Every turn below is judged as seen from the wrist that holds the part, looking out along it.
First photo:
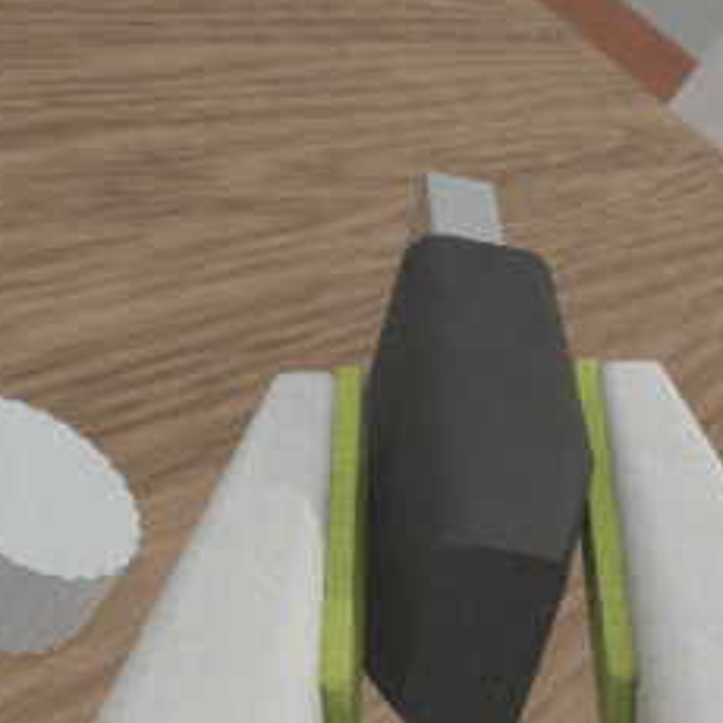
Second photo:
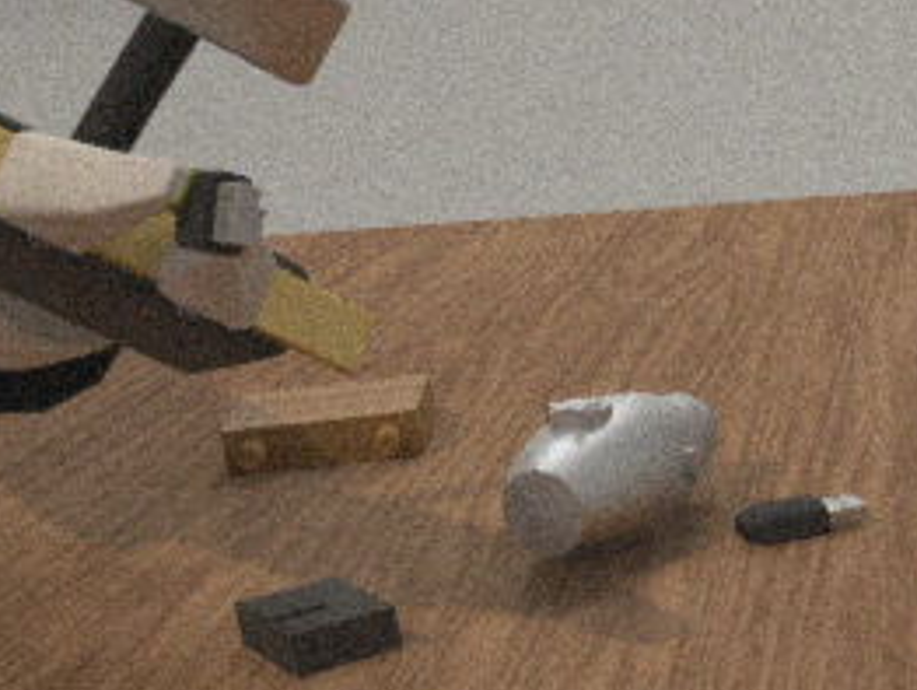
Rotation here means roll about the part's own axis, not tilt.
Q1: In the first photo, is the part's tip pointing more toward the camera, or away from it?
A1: Away

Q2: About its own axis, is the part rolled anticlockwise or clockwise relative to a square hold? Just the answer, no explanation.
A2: Clockwise
